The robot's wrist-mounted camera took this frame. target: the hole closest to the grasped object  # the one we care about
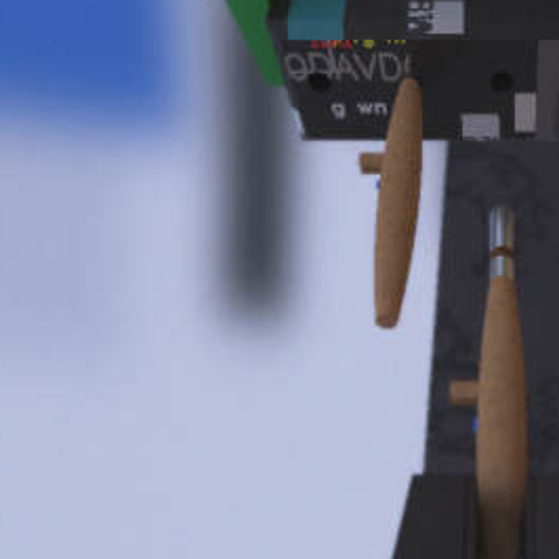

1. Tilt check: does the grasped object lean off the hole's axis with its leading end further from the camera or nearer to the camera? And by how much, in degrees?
0 degrees

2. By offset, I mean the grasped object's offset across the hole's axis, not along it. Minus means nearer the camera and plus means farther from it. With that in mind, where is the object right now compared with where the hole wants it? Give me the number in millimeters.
+2 mm

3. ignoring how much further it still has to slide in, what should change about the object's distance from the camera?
make it closer

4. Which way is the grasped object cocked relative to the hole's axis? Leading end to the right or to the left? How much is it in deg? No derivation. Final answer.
0 degrees

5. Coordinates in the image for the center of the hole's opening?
[501, 82]

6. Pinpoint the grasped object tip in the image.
[502, 214]

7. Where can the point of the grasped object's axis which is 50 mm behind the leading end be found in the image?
[501, 501]

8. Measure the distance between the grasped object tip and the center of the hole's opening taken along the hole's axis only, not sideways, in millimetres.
30 mm

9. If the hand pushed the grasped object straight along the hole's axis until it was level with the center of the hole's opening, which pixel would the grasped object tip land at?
[502, 93]
